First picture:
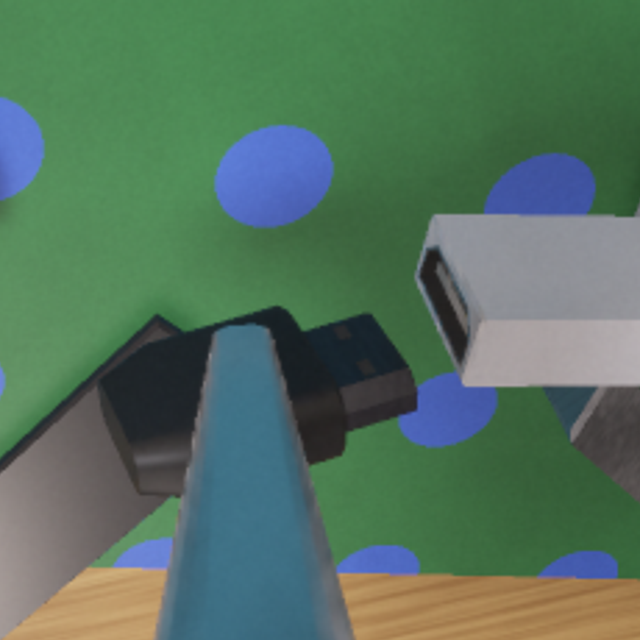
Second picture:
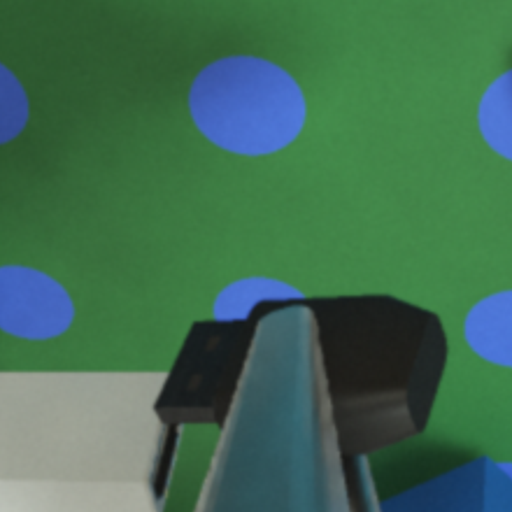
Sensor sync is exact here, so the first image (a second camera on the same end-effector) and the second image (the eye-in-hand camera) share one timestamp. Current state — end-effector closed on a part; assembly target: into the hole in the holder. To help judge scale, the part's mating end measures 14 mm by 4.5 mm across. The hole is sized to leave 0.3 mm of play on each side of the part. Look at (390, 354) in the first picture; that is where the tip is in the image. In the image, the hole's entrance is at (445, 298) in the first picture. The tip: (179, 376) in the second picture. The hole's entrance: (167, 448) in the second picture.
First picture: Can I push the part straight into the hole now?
No. Tilt the part's tail end 16° up in the image, pivoting on its tip. Move the part 5.9 mm up in the image and 8.3 mm toward the camera. Then guide it straight in.

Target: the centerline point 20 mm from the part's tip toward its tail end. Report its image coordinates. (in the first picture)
(216, 406)

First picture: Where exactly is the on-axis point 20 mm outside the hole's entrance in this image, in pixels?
(256, 297)

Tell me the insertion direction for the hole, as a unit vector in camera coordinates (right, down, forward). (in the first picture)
[0.98, -0.02, 0.19]

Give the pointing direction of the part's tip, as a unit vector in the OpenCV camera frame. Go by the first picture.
[0.94, -0.29, 0.17]

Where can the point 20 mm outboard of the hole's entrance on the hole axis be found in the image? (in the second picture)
(329, 451)

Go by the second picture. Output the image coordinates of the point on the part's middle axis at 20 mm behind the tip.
(334, 373)

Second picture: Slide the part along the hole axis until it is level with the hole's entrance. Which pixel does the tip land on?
(155, 376)

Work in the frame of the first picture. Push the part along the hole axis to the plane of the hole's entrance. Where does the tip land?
(415, 354)

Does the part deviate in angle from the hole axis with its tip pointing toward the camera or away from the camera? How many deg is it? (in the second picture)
16° away

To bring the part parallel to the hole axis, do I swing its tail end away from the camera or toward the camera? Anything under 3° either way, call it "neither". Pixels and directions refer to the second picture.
Away
